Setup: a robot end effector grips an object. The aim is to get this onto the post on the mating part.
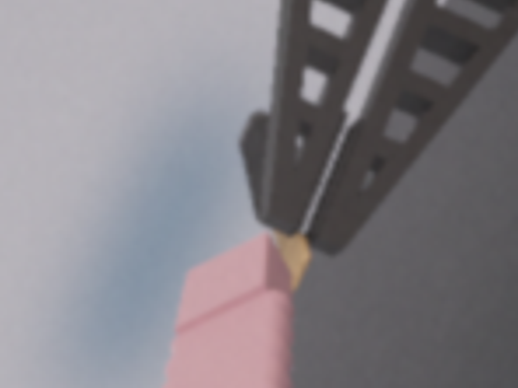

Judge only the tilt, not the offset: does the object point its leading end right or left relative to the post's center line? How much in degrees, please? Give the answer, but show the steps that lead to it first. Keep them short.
Leading end at (240, 274)
30 mm back along its center line: (226, 372)
If it were straight, that would be at (248, 337)
The difference has a component of 20.9 px left
At about 9.46 px/mm, that's 20.9 / 9.46 = 2.2 mm
Its tail end leans asin(2.2 / 30) = 4° that way, so its leading end points right
So: Right, 4°

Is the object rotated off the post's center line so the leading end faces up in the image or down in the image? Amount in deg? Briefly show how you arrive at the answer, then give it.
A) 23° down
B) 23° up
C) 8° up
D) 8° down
Leading end at (240, 274)
30 mm back along its center line: (226, 372)
If it were straight, that would be at (248, 337)
The difference has a component of 36.2 px down in the image
At about 9.07 px/mm, that's 36.2 / 9.07 = 4.0 mm
Its tail end leans asin(4.0 / 30) = 8° that way, so its leading end points up in the image
So: C

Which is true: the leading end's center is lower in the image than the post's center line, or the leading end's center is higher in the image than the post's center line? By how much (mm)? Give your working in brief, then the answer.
Leading end at (240, 274), post at (300, 273)
Gap along the axis ≈ 22.7 mm
Pushed straight on, it lands at (235, 238)
Its miss has a component of 34.1 px up in the image
Scale that way ≈ 7.03 px/mm
Offset = 34.1 / 7.03 = 4.9 mm
So: Higher, 4.9 mm

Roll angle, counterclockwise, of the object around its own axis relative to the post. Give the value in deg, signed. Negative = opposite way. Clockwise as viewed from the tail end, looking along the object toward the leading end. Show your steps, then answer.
Across its leading end, its midline runs from (199, 294) to (281, 253)
Matched to the post, that would run from (220, 312) to (260, 234)
So it's rolled about 36° clockwise
So: -36

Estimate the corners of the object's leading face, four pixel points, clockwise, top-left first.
(186, 271), (268, 230), (294, 276), (212, 316)

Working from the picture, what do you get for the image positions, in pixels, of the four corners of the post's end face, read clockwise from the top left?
(305, 253), (313, 256), (294, 292), (287, 289)

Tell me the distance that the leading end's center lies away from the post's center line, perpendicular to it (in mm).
10.4 mm
